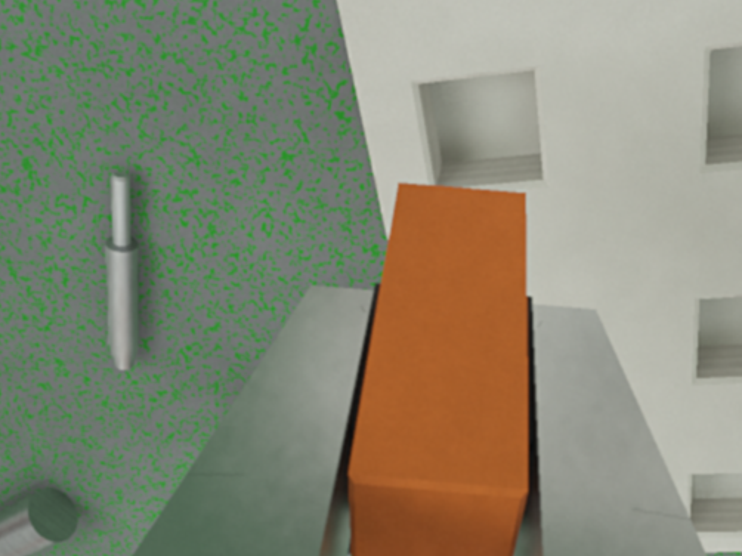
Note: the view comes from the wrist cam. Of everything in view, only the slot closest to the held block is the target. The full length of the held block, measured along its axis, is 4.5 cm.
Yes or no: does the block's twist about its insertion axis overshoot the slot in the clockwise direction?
Yes
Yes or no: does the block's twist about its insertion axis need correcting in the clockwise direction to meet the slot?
No
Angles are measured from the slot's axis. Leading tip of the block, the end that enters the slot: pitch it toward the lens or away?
Away
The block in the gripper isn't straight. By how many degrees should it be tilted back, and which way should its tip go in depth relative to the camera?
6°, tip away from the camera
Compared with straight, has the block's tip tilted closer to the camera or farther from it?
Closer to the camera.
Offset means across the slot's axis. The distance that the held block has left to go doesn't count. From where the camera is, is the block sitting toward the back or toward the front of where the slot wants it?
front
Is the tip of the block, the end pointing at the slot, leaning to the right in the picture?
No
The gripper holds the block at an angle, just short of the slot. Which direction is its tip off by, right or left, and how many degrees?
Left, 4 degrees
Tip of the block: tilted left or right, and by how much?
Left by 4°
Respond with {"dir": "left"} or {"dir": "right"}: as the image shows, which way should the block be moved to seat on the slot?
{"dir": "right"}
